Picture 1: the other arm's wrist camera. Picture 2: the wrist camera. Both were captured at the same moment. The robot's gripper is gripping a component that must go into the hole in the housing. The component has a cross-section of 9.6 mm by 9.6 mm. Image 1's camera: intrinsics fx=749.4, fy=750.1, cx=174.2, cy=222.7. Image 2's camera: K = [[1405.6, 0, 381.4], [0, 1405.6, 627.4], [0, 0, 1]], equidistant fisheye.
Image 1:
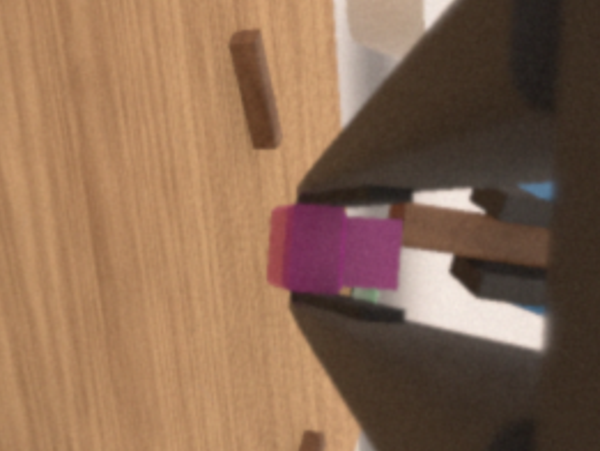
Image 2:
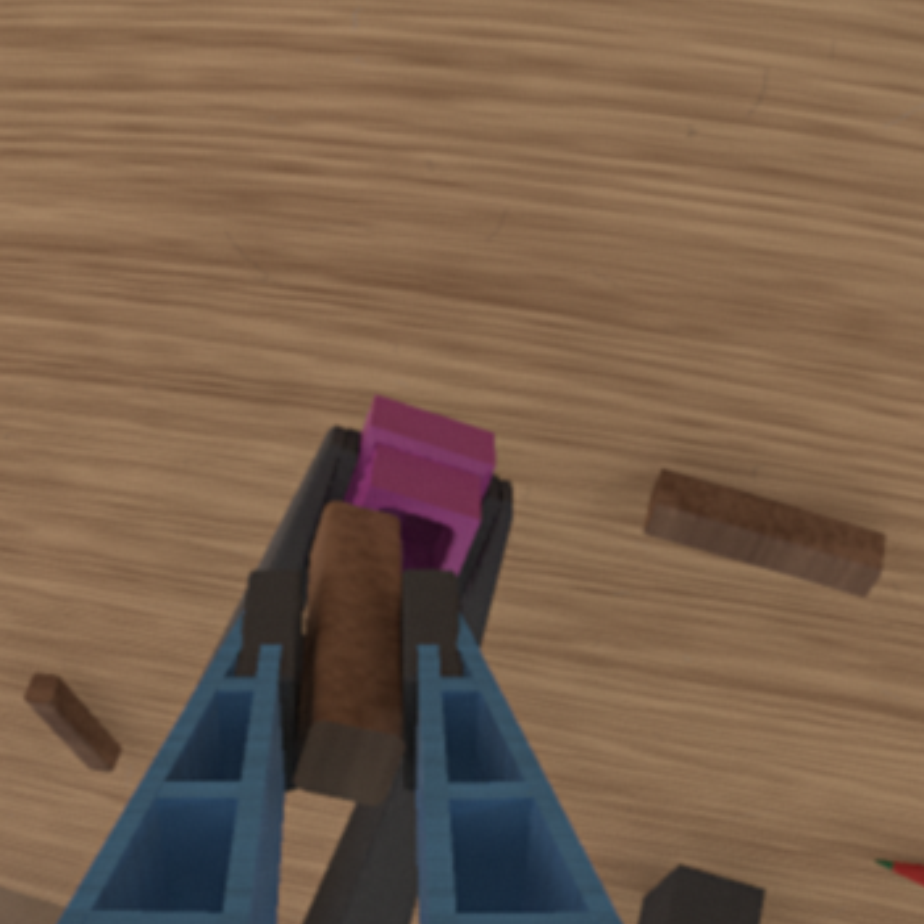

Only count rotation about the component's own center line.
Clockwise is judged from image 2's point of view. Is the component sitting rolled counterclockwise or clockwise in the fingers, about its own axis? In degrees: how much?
clockwise, 16°
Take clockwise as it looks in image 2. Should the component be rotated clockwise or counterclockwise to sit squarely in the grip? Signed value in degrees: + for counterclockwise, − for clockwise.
16
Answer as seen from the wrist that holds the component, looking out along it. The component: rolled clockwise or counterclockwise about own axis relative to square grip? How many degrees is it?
clockwise, 16°
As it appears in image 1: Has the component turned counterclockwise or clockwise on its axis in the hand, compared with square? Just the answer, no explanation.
counterclockwise
